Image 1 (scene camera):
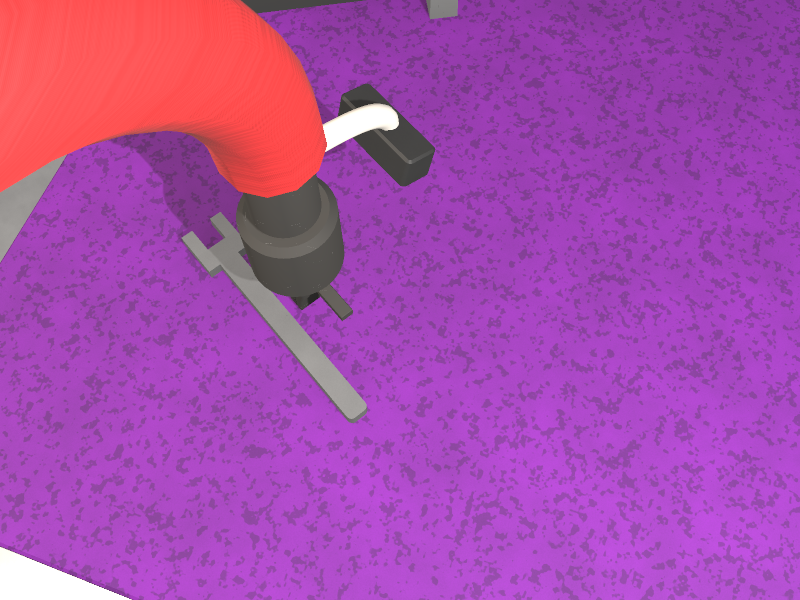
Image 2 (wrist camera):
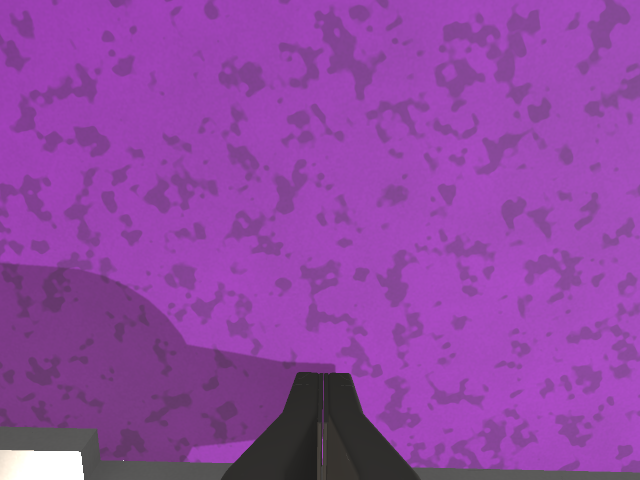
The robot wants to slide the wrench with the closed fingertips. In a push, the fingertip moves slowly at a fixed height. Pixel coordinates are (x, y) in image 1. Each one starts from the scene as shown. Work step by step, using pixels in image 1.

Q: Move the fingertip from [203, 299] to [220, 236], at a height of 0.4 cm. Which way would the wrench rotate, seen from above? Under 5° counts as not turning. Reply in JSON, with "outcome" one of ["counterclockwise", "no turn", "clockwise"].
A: Center of mass: [270, 308]
Looking along the push, its line passes 4.7 cm left of the center of mass.
Pushing on the left turns it clockwise.
Answer: {"outcome": "clockwise"}

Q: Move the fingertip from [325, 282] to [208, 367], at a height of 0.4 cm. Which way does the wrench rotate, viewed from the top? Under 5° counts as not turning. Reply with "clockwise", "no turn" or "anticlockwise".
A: Center of mass: [270, 308]
Looking along the push, its line passes 0.9 cm left of the center of mass.
Pushing on the left turns it clockwise.
Answer: clockwise
